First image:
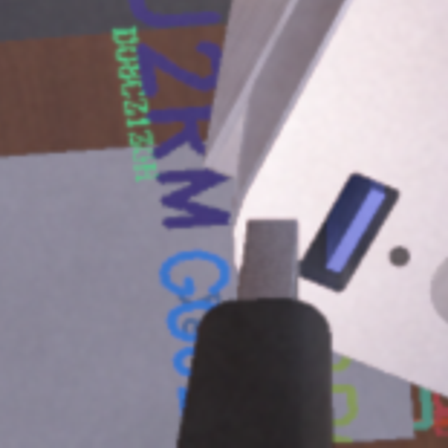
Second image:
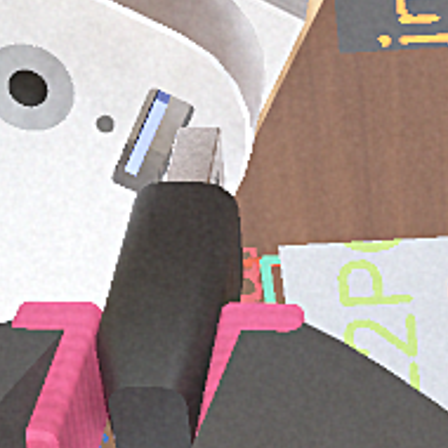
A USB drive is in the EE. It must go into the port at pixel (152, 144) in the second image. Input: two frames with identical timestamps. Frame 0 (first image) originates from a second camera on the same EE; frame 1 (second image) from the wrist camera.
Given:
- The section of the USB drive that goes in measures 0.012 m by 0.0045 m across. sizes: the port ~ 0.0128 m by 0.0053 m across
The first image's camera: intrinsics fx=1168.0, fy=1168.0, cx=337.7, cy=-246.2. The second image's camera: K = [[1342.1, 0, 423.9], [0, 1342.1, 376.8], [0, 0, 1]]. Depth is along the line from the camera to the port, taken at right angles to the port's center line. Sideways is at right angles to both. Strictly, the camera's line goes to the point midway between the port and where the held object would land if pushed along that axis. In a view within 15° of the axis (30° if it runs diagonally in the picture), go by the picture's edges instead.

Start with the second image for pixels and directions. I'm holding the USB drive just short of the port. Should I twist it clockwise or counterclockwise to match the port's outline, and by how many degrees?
Clockwise, 27 degrees.

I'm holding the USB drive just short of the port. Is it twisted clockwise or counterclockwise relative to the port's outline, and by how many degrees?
Counterclockwise, 27 degrees.

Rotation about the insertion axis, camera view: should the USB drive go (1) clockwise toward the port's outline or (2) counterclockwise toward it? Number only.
1

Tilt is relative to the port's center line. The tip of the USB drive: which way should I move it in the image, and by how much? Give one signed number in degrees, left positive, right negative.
-2°

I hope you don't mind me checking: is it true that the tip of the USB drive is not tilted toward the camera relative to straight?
No

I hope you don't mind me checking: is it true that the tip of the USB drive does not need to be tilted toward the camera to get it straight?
Yes

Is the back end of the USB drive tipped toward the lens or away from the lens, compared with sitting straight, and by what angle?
Away from the lens, 6°

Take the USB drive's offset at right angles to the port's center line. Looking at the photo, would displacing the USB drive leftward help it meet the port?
Yes

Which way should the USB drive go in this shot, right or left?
It should go left.

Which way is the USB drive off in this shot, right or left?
It's off to the right.
